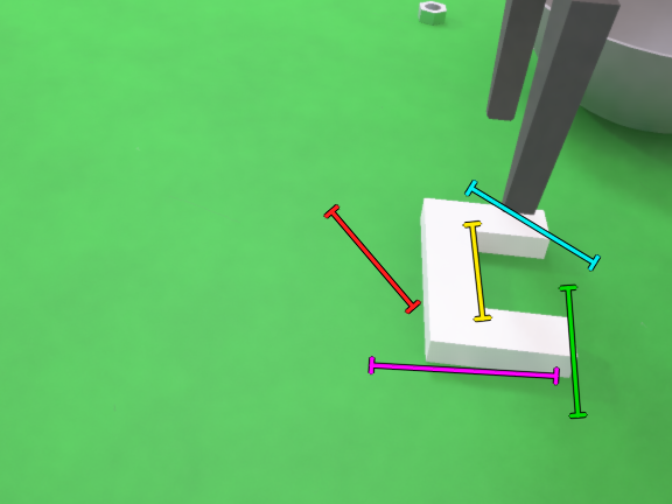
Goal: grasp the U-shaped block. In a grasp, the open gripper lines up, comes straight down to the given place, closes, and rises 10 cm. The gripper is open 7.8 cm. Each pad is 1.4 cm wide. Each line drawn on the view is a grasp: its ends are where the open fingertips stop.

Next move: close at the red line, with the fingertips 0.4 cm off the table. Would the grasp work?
No.
